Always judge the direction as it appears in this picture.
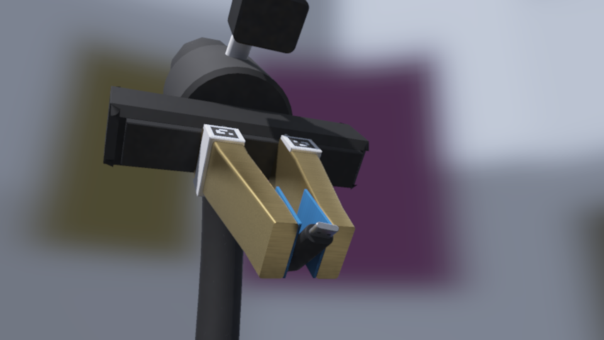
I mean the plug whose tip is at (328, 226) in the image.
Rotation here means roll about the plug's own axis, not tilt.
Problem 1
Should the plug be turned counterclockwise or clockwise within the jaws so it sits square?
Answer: counterclockwise
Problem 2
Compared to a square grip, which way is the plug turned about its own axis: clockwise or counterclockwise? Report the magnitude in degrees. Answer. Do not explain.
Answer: 10 degrees clockwise
